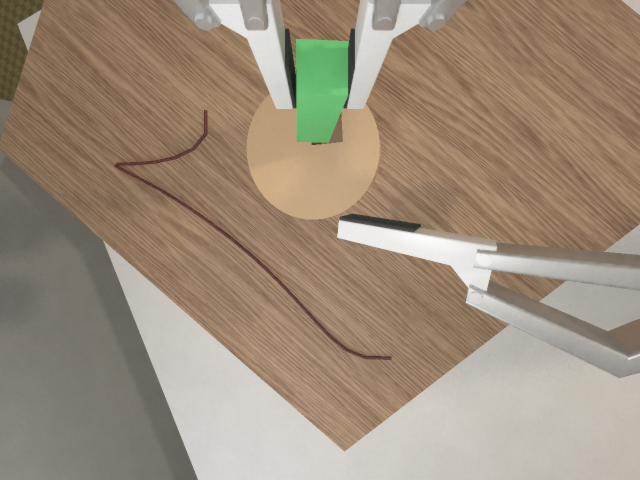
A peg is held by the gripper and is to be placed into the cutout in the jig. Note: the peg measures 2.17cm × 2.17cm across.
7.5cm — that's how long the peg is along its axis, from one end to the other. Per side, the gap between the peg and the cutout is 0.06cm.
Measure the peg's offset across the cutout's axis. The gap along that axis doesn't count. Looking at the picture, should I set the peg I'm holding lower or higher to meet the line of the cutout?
higher
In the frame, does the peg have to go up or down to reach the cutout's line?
It has to go up in the frame.
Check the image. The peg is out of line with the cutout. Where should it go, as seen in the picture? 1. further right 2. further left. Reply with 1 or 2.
1
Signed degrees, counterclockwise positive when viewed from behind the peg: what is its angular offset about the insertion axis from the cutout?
-4
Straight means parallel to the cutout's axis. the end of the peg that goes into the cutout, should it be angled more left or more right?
right
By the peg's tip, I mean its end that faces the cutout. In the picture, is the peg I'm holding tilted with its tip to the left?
Yes
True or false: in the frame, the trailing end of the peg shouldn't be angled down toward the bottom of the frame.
False
